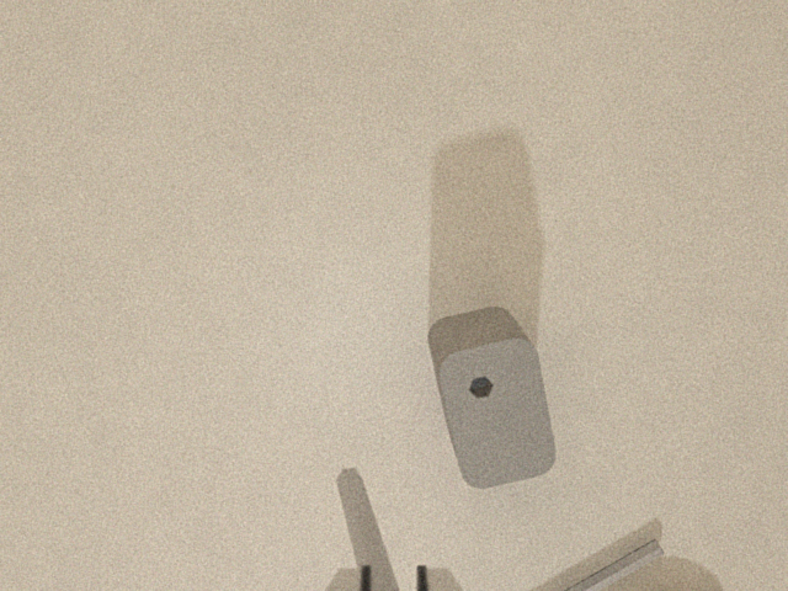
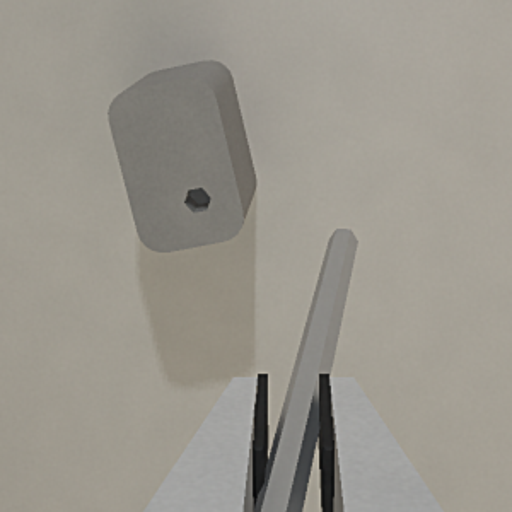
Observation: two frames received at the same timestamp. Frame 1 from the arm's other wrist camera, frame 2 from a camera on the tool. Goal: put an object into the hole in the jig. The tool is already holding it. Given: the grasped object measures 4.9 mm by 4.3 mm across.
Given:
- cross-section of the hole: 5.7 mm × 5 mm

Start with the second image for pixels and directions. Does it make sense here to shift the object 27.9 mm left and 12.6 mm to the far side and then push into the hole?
Not yet. Tilt the object's tail end 3° right and 8° to the near side, pivoting on its tip. Twist it 13° counterclockwise, as seen from its tail end. Then make that move, and slide it straight in.
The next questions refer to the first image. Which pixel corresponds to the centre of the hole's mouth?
x=481, y=387
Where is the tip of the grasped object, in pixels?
x=349, y=478
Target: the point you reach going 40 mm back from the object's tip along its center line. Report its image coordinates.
x=379, y=584
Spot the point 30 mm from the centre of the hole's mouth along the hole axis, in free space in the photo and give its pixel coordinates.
x=507, y=445
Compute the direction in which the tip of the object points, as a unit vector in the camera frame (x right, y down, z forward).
[-0.16, -0.15, 0.98]
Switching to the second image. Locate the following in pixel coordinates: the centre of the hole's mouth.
x=197, y=200
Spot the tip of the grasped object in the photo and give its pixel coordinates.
x=343, y=239
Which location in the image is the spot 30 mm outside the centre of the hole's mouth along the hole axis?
x=168, y=251
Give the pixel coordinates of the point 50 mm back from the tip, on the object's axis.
x=296, y=434
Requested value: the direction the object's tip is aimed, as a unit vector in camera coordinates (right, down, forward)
[0.16, -0.27, 0.95]
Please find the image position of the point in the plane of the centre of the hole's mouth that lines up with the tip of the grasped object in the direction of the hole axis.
x=345, y=184
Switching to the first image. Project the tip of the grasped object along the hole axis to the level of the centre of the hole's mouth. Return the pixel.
x=347, y=407
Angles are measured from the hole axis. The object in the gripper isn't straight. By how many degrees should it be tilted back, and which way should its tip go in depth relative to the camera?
5°, tip toward the camera
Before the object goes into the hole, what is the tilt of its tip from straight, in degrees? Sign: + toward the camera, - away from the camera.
-5°
